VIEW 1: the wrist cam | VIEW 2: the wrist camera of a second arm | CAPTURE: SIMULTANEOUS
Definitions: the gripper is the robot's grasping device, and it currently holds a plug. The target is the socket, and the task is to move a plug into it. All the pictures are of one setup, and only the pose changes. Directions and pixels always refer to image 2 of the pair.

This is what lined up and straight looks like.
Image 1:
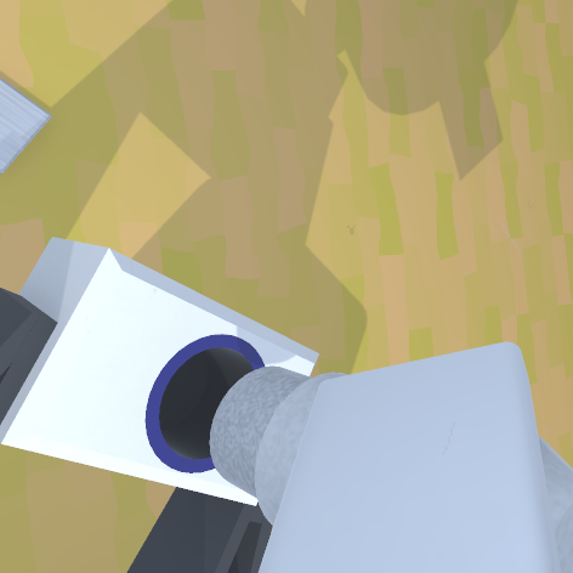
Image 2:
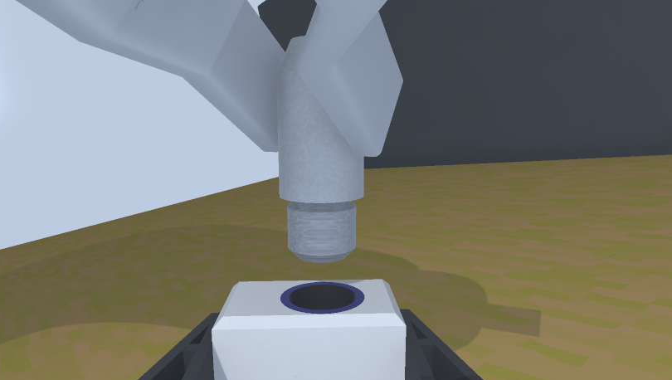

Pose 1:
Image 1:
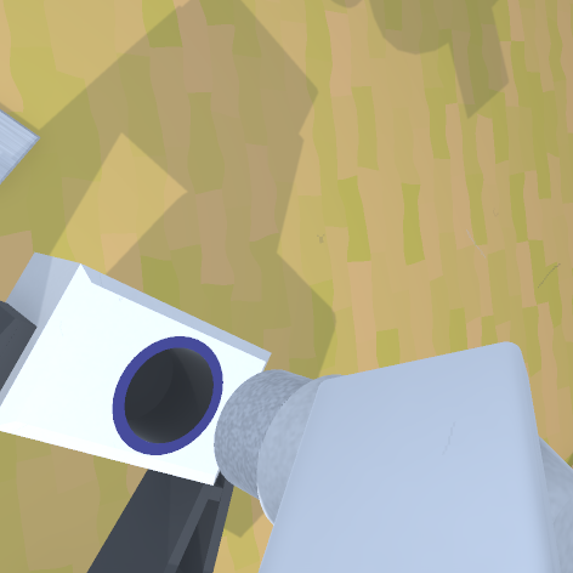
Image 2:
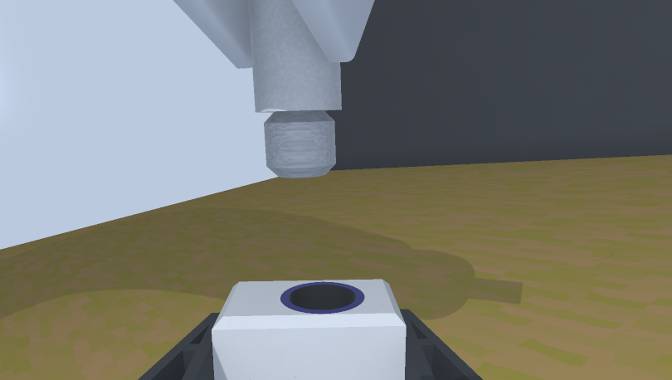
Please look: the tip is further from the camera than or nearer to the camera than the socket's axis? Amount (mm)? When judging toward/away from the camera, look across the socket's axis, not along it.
1.6 mm further
